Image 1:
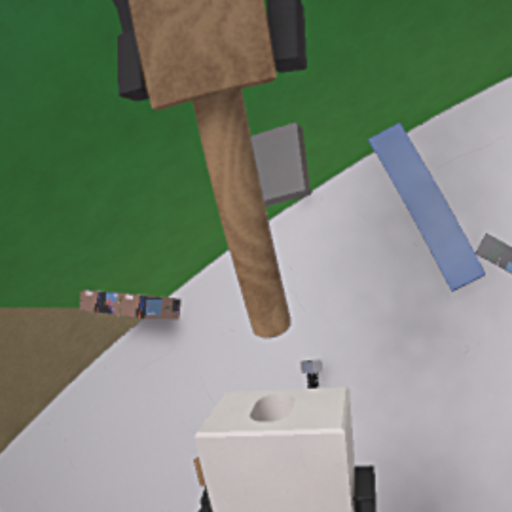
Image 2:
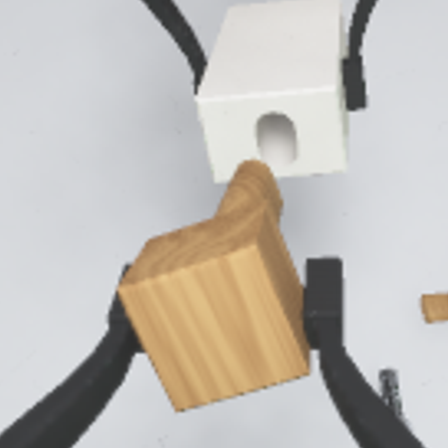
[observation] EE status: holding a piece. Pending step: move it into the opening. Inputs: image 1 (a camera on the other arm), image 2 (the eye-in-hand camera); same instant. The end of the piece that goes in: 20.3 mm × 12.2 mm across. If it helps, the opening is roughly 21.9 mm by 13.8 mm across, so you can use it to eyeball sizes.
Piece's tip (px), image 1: (271, 322)
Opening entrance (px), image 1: (272, 407)
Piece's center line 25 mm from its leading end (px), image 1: (252, 249)
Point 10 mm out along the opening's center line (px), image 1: (268, 379)
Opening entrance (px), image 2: (276, 140)
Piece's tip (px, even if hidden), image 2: (258, 189)
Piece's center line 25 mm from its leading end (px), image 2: (250, 214)
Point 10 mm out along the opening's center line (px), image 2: (274, 155)
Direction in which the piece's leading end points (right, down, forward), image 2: [-0.04, -0.17, 0.98]
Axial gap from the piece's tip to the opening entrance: 29 mm
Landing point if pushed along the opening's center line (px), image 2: (267, 141)
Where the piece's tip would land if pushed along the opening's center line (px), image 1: (282, 406)
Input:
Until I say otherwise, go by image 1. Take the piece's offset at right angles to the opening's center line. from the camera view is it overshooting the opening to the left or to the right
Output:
to the right
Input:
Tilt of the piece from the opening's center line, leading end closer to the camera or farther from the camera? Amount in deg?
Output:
17 deg farther
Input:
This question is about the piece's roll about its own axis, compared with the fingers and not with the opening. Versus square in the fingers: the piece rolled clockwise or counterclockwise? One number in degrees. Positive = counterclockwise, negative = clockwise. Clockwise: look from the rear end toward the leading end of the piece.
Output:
16
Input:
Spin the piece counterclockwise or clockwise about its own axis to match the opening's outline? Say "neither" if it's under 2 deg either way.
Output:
Clockwise
